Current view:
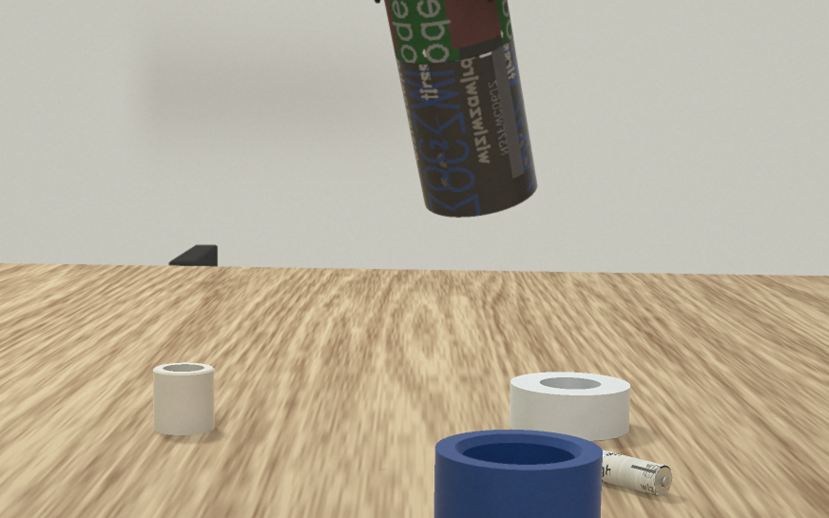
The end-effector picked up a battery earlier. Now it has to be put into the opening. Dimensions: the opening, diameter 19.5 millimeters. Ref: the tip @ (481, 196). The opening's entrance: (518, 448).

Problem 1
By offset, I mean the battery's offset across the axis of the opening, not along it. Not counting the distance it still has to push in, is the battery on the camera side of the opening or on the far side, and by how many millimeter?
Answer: On the camera side, 12.9 mm.
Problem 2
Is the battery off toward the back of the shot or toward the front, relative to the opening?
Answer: Toward the front
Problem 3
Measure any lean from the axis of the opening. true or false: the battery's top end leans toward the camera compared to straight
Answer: true
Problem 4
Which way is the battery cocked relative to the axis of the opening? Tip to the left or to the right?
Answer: right
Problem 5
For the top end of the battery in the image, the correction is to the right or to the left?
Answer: right
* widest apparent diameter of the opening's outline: 112 px
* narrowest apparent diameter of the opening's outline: 27 px
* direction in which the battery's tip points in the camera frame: [0.18, 0.89, 0.41]
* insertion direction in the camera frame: [-0.02, 0.99, 0.13]
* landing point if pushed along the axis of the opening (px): (475, 466)
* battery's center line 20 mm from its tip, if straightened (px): (484, 69)
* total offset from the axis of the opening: 14.7 mm
